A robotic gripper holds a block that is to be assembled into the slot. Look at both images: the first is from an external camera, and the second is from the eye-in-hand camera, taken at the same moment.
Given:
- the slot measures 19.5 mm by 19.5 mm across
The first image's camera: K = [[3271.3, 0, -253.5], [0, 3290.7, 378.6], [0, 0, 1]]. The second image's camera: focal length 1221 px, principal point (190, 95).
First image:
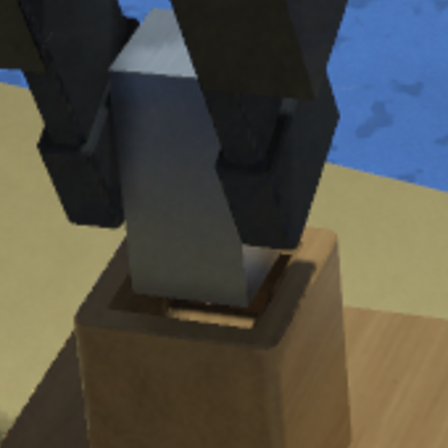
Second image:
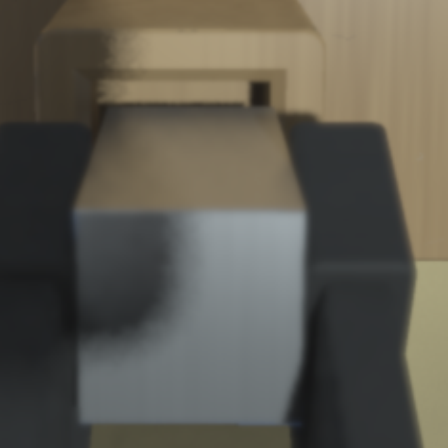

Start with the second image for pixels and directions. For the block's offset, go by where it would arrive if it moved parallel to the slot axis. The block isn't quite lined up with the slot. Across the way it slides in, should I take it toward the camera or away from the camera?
toward
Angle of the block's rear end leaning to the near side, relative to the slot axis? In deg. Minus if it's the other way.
0
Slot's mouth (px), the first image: (206, 274)
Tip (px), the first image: (210, 267)
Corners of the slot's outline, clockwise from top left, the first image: (166, 230), (291, 246), (248, 321), (120, 304)
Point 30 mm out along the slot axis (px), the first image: (188, 98)
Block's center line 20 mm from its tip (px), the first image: (199, 150)
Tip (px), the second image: (191, 186)
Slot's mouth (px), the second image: (180, 171)
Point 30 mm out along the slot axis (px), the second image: (177, 267)
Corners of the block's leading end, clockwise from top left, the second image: (108, 106), (274, 106), (271, 263), (110, 263)
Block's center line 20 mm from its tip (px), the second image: (190, 246)
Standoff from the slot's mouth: 2 mm
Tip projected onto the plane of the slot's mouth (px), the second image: (191, 180)
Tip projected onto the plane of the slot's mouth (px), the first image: (211, 279)
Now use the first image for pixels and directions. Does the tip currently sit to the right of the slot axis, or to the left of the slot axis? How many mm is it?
Right, 1 mm
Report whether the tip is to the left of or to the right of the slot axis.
Right
